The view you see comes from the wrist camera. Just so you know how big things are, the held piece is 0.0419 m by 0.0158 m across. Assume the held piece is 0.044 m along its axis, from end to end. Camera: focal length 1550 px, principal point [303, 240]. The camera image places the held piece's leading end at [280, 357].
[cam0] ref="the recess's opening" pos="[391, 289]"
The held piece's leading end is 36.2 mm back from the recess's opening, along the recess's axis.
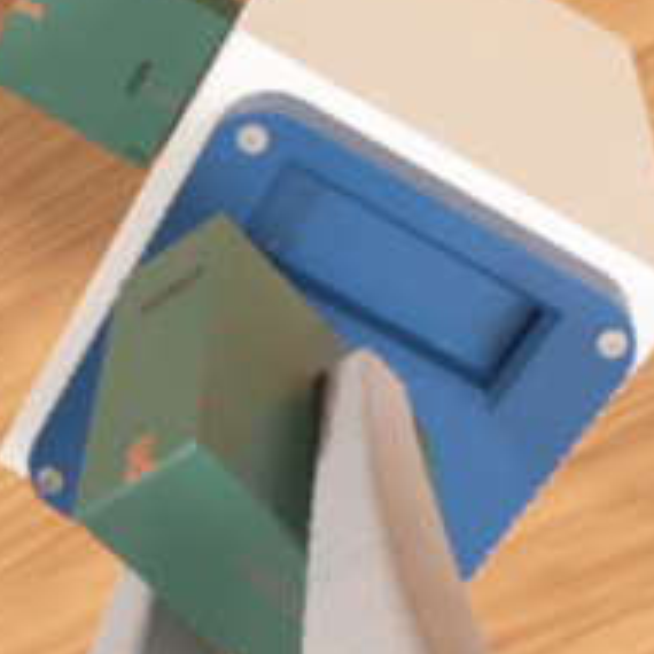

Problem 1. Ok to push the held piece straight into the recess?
No. Tilt the held piece's back end 7.0 deg left and 5.7 deg towards the camera, pivoting on its leading end. Twist it 22.9 deg counterclockwise, as seen from its back end. Shift the held piece 12.8 mm right and 5.5 mm away from the camera. Then push it straight in.

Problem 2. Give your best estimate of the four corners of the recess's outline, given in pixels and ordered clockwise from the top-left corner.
[292, 173], [546, 317], [485, 400], [238, 262]

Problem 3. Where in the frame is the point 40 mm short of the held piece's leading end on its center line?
[271, 585]

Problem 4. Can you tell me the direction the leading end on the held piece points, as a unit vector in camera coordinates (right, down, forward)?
[0.01, -0.52, 0.86]

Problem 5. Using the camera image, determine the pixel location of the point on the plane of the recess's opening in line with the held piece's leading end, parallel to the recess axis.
[312, 238]

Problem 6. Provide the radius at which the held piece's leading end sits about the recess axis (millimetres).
14.0 mm
